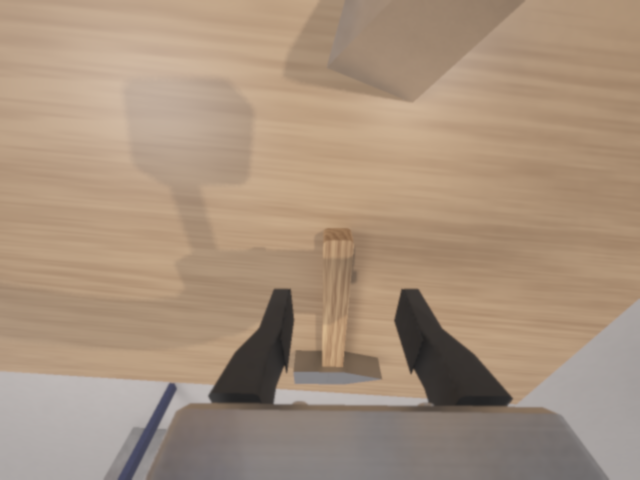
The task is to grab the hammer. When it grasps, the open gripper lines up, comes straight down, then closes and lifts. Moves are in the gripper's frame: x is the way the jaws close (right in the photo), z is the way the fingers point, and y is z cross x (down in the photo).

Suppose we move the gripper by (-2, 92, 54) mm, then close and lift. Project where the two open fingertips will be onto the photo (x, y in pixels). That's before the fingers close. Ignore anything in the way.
(305, 329) and (362, 329)

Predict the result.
It's held firmly, and lifts cleanly.

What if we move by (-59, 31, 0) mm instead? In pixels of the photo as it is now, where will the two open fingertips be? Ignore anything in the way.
(197, 342) and (287, 342)

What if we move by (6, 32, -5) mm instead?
(307, 351) and (401, 351)

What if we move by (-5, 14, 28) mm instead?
(292, 286) and (374, 287)
